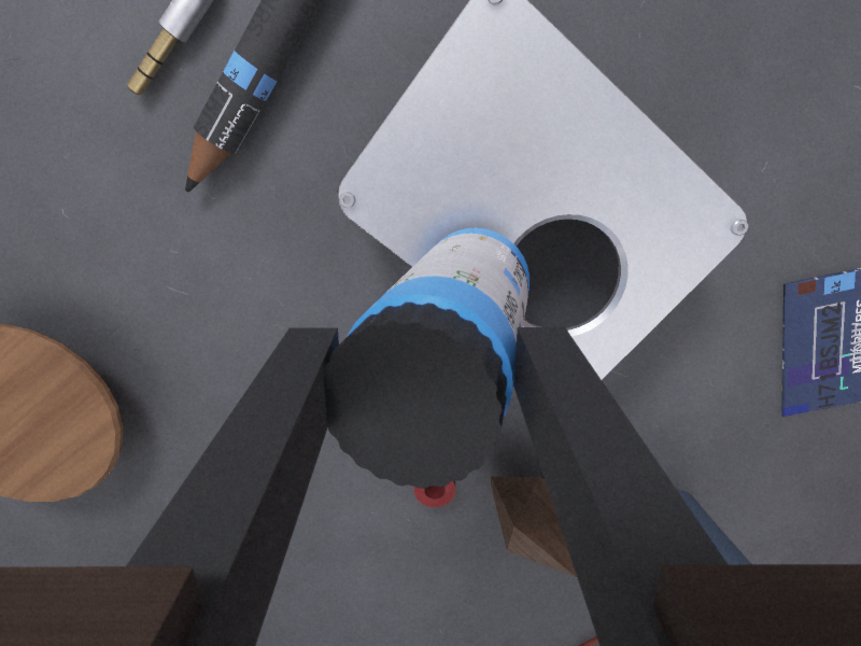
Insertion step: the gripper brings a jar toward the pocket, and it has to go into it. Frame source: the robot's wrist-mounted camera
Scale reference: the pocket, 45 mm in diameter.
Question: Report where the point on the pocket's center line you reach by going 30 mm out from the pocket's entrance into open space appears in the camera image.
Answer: (587, 302)
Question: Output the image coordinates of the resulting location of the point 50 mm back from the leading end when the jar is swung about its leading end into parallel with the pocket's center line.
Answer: (491, 327)
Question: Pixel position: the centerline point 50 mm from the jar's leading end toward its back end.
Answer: (451, 326)
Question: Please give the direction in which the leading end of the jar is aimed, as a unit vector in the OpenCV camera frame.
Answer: [0.22, -0.34, 0.91]
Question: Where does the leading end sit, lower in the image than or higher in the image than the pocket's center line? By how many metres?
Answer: Higher, 0.0007 m
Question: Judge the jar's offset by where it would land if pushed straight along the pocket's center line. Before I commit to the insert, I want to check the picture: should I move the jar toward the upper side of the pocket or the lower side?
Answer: Move it toward the lower side in the picture.
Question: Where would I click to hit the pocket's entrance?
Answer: (564, 278)
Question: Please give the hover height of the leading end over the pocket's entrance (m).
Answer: 0.0042 m
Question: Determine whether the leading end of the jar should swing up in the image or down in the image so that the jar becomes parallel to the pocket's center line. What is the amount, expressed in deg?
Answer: 0°
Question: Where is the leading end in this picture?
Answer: (476, 279)
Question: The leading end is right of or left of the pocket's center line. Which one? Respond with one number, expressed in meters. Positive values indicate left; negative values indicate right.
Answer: 0.0343
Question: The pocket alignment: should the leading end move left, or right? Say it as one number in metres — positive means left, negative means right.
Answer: -0.0343
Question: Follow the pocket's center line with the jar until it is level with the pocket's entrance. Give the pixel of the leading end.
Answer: (475, 277)
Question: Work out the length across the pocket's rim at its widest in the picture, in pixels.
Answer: 120 px
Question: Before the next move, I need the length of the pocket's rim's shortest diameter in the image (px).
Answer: 109 px
